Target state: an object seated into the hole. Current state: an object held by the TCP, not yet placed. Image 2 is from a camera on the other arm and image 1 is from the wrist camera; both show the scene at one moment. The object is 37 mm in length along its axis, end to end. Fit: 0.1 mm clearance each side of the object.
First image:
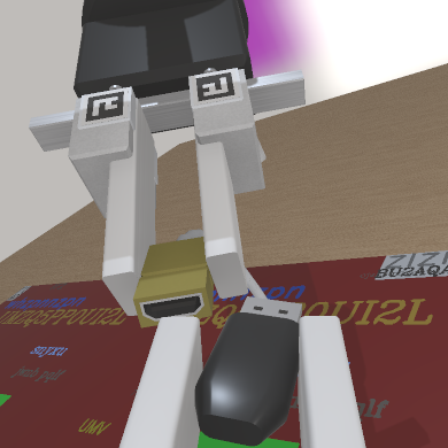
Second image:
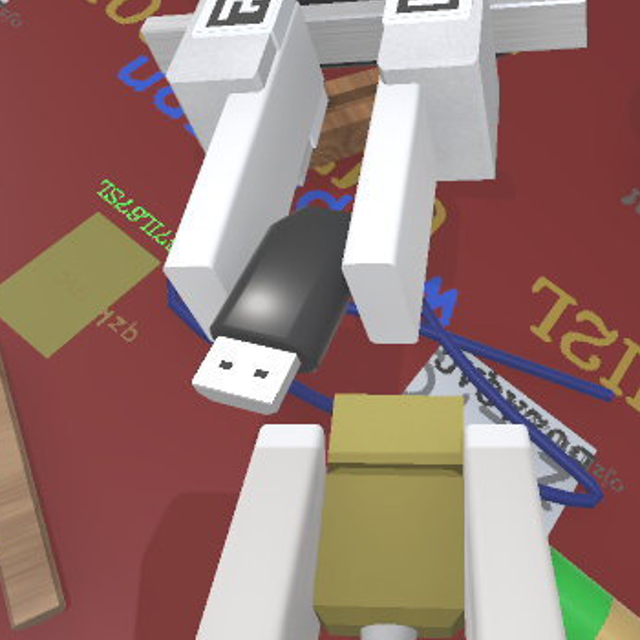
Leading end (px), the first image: (274, 306)
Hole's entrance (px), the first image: (173, 307)
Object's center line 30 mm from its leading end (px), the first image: (240, 400)
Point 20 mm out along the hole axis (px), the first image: (162, 363)
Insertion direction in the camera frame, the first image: [-0.07, -0.35, 0.93]
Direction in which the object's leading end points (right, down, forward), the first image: [0.23, -0.38, 0.90]
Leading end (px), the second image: (234, 401)
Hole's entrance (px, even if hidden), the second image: (400, 409)
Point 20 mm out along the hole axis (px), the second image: (406, 294)
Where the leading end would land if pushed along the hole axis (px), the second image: (232, 415)
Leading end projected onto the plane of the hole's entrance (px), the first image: (273, 301)
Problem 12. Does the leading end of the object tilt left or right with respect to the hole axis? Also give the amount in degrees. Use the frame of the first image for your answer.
Right, 17°
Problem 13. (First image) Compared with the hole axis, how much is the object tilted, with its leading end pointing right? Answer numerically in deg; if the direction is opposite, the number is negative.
17
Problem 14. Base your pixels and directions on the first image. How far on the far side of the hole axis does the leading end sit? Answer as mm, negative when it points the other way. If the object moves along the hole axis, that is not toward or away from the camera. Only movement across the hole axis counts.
-2.0
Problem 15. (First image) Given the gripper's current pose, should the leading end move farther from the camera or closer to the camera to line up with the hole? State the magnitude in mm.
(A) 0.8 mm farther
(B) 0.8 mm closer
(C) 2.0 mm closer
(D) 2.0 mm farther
D
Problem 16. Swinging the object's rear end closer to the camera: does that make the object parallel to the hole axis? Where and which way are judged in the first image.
Yes
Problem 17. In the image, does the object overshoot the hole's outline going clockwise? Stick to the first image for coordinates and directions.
Yes.
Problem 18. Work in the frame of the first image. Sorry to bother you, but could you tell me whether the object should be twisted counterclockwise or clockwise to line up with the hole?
Counterclockwise
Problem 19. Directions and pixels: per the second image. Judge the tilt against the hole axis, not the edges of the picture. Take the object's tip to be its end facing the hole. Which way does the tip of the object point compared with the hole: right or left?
Left
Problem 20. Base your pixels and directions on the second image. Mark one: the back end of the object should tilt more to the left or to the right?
left
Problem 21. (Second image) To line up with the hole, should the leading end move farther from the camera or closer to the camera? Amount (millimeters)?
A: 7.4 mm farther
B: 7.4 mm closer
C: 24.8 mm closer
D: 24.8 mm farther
B
